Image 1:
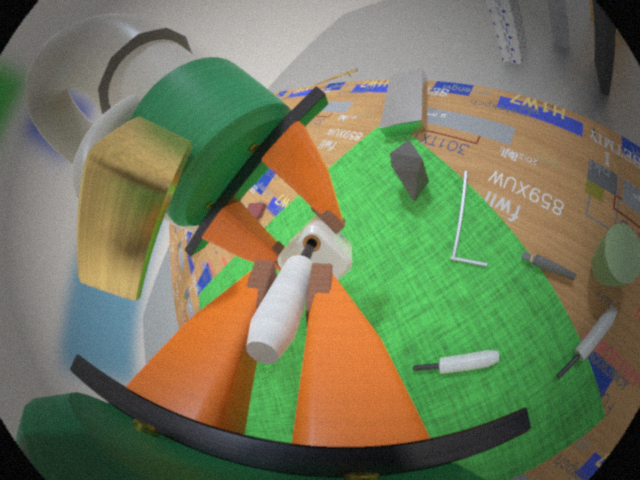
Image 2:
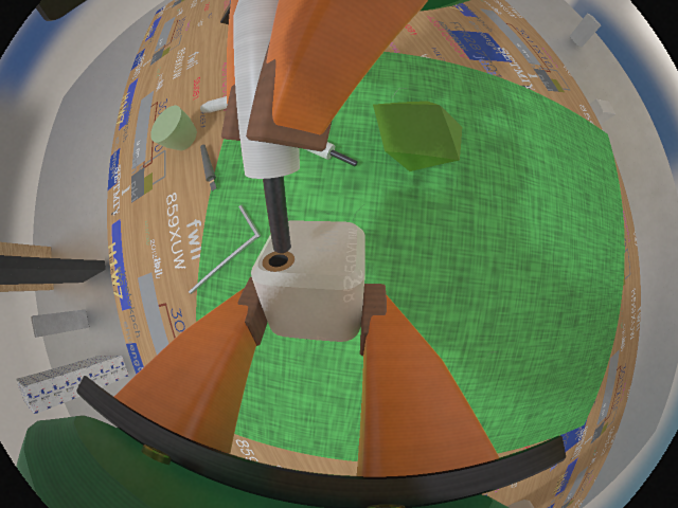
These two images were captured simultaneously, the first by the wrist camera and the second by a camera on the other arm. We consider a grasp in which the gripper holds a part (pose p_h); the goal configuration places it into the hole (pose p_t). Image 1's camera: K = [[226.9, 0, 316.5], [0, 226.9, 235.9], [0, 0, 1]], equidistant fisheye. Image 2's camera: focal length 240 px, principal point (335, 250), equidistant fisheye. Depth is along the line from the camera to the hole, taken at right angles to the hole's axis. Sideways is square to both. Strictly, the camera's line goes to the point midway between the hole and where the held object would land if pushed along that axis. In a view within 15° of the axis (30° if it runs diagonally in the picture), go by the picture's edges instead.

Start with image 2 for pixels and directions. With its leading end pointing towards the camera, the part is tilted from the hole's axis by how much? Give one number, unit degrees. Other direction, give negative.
0
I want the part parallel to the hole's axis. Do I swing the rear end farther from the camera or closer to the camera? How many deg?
0°
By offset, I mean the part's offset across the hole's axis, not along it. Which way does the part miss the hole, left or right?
right
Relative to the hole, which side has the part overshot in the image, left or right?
Right
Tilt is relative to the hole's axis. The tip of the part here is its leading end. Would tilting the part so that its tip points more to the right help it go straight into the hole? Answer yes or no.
yes
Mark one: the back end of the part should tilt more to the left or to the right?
left
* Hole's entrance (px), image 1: (311, 243)
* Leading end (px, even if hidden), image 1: (309, 248)
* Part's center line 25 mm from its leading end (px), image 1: (294, 280)
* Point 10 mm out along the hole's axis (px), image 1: (307, 252)
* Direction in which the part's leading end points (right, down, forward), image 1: [0.14, -0.33, 0.93]
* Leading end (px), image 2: (282, 249)
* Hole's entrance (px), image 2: (278, 260)
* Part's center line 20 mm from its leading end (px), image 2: (271, 159)
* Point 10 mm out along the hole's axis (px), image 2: (270, 222)
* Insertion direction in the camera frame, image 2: [0.02, 0.80, 0.60]
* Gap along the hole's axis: 2.8 mm
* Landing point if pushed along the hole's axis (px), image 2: (284, 259)
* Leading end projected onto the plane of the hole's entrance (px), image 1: (310, 246)
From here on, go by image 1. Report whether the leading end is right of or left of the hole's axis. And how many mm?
0.0 mm
